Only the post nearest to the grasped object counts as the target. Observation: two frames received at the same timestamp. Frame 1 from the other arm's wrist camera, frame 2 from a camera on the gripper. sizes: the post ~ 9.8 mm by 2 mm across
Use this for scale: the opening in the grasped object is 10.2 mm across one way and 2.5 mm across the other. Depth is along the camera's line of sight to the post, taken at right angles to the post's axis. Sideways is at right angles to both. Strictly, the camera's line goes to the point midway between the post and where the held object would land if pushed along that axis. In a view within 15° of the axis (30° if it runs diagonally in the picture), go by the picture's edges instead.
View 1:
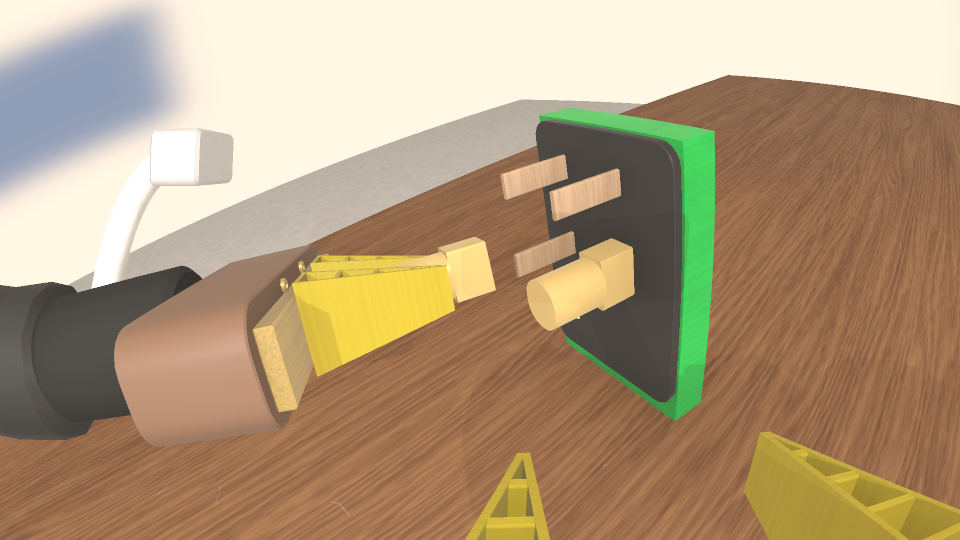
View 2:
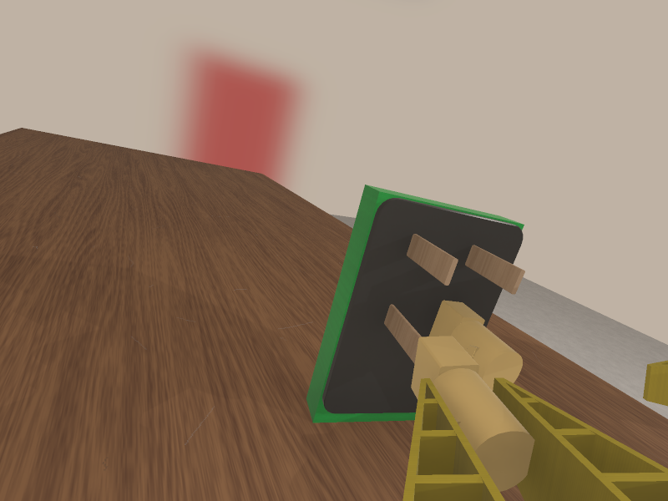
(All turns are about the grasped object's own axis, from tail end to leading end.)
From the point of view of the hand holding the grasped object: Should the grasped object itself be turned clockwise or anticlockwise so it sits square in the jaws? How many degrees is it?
Anticlockwise, 4 degrees
